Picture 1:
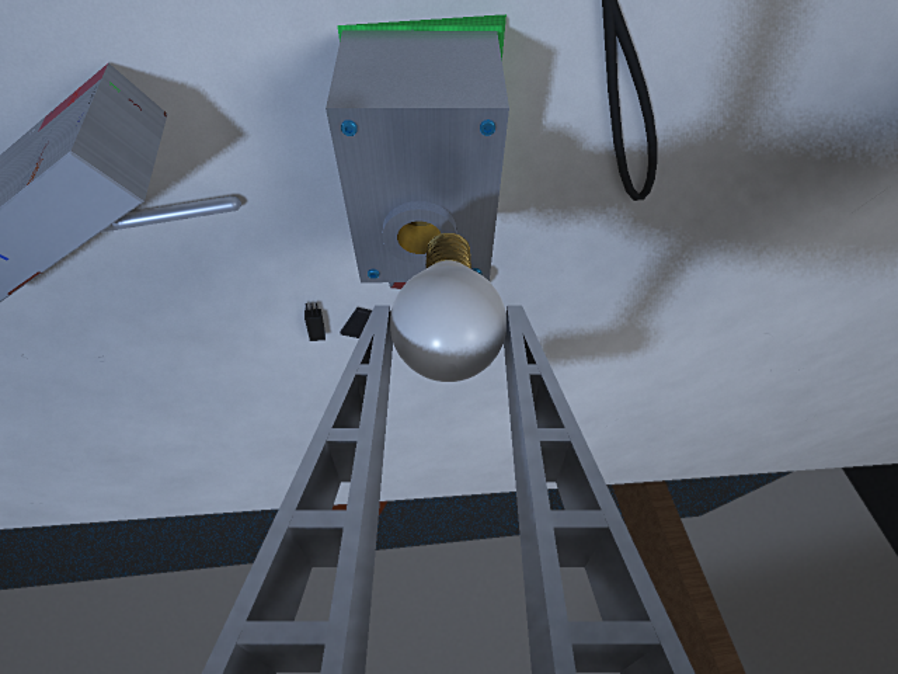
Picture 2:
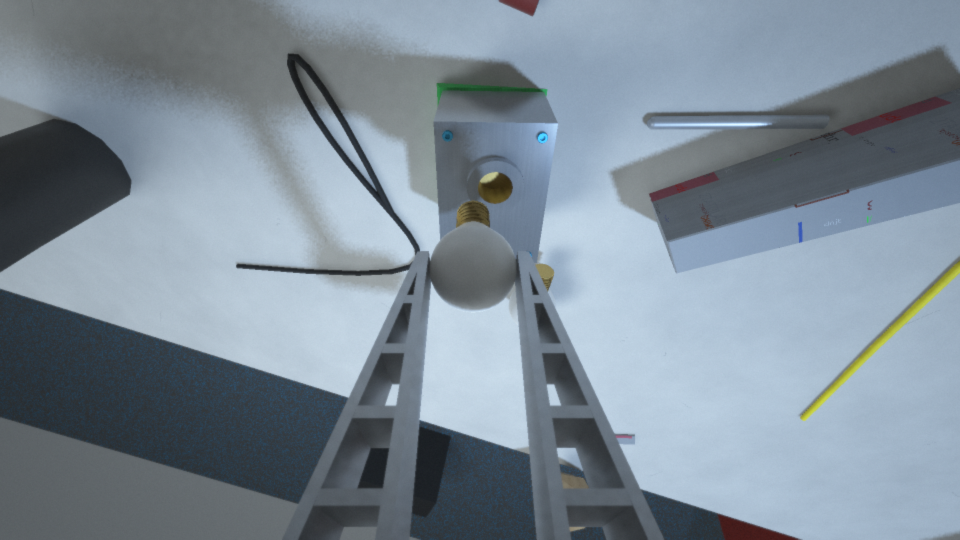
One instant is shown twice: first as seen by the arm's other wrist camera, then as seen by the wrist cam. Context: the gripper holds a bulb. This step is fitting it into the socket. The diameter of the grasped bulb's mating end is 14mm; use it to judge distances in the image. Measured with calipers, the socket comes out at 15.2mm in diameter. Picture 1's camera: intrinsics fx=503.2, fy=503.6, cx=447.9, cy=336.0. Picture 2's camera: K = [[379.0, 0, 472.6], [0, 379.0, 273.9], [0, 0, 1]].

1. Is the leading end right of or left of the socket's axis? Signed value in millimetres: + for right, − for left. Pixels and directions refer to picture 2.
-9.6

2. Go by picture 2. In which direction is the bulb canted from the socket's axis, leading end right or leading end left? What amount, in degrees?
1° left

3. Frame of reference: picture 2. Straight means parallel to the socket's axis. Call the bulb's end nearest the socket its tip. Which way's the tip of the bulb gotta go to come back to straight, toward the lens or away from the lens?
Away

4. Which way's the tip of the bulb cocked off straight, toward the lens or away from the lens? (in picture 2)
Toward

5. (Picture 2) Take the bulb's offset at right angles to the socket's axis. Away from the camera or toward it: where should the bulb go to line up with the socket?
Toward it
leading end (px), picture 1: (448, 249)
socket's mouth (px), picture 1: (419, 238)
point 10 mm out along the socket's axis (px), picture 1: (419, 260)
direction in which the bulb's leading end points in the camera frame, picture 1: [0.00, -0.74, 0.67]
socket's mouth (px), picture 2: (495, 188)
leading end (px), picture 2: (473, 213)
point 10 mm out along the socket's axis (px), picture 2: (495, 199)
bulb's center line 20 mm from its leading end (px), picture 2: (473, 245)
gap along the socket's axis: 11.2 mm
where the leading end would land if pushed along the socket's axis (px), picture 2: (473, 199)
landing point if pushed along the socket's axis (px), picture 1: (447, 225)
